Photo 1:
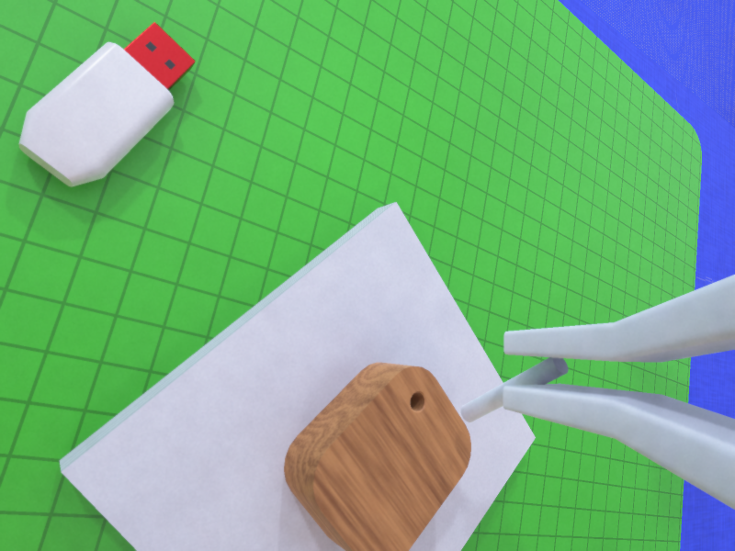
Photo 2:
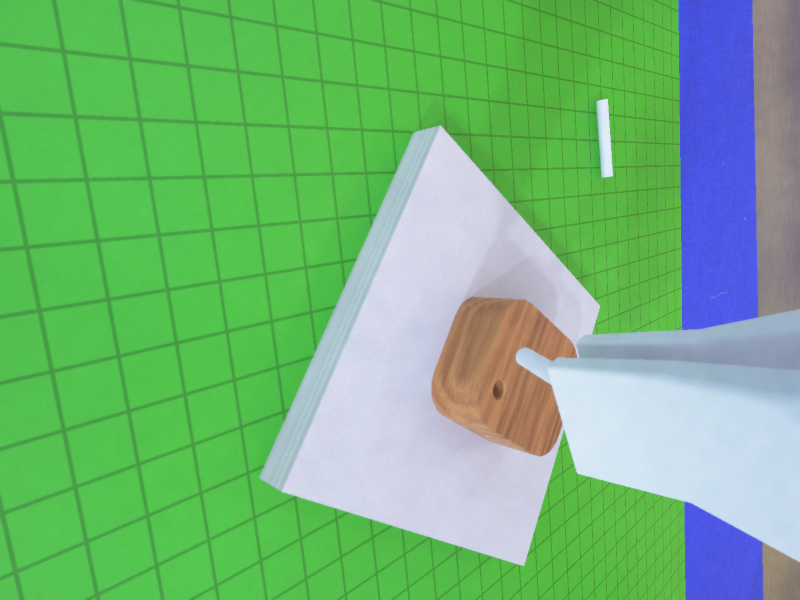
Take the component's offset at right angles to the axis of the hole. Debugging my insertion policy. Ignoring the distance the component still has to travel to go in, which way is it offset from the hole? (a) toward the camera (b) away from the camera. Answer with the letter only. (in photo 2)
a
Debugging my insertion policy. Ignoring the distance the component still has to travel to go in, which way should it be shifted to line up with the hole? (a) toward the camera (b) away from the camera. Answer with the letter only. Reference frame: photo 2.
b
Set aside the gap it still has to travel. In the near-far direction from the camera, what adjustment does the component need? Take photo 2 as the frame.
Move it farther from the camera.
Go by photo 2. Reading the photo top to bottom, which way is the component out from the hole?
Toward the top
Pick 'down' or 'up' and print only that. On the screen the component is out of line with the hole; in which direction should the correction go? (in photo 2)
down
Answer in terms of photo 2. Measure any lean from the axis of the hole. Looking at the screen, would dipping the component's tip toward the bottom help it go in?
Yes
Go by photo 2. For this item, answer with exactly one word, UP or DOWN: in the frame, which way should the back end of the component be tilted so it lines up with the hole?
UP
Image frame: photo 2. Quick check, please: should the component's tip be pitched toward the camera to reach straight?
Yes
